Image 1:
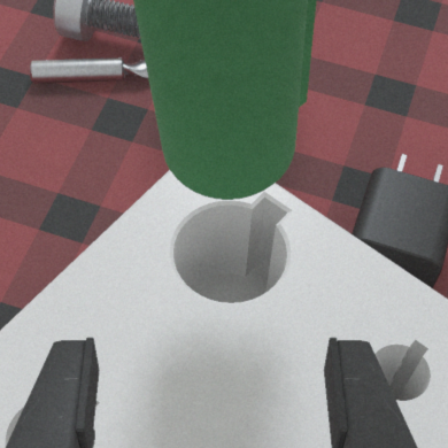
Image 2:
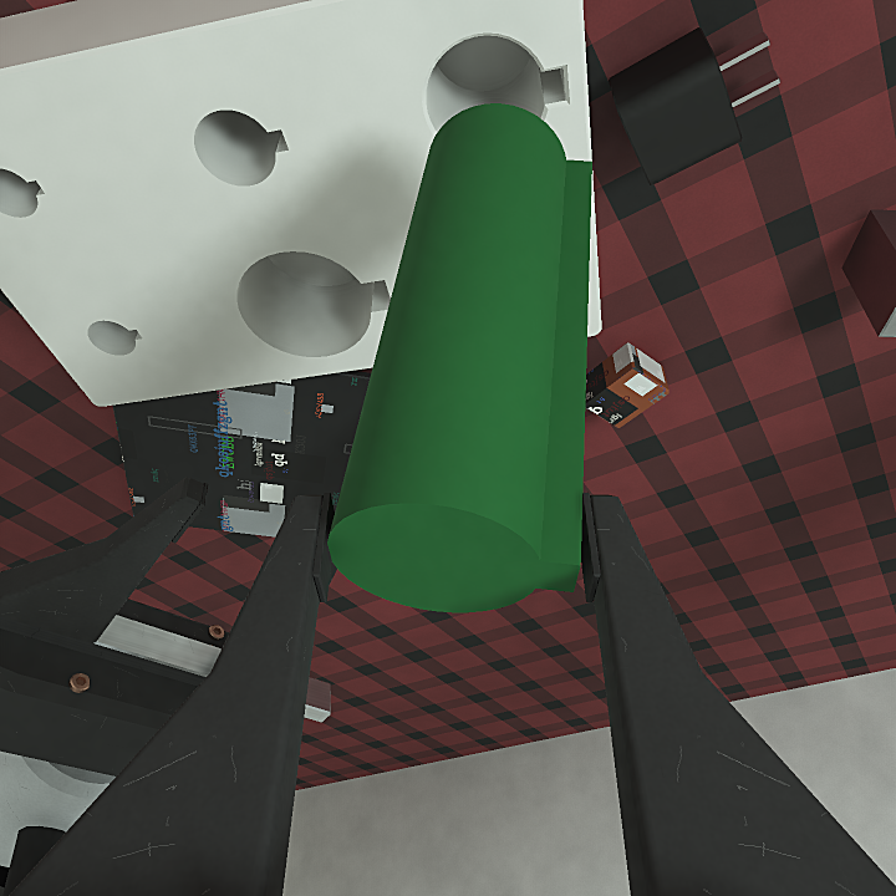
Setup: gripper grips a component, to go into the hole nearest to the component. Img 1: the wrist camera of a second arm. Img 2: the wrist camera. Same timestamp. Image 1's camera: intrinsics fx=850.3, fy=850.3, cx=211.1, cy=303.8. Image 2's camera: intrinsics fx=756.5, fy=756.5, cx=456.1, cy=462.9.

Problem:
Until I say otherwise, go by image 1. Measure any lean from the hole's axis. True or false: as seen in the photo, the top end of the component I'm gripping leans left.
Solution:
True

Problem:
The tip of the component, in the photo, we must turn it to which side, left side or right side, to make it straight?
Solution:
left

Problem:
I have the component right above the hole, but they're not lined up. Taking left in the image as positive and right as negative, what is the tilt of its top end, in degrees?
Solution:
3°

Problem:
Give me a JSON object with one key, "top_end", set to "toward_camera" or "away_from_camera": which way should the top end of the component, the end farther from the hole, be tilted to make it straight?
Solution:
{"top_end": "away_from_camera"}

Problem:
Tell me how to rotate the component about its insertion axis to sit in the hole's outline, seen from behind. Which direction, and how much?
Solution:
Counterclockwise, 11 degrees

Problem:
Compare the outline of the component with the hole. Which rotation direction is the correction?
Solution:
Counterclockwise

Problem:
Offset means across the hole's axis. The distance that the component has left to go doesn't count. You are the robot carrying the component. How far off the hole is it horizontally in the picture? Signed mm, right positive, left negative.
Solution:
-2.1 mm

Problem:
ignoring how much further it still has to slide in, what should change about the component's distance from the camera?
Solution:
make it closer

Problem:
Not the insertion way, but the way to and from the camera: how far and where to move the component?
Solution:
4.2 mm closer to the camera

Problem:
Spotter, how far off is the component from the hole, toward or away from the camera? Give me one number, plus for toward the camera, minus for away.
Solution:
-4.2 mm
